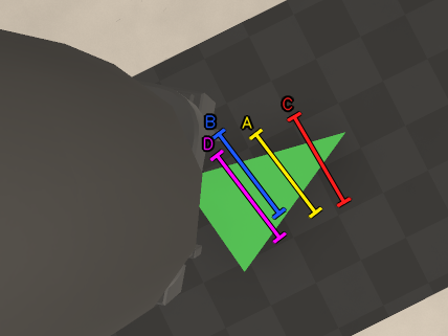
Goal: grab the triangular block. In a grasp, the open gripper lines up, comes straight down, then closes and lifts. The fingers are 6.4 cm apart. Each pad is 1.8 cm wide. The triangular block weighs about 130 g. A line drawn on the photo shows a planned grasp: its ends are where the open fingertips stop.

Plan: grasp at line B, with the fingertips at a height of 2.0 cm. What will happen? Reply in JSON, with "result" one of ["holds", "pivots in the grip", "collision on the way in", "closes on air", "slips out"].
{"result": "collision on the way in"}
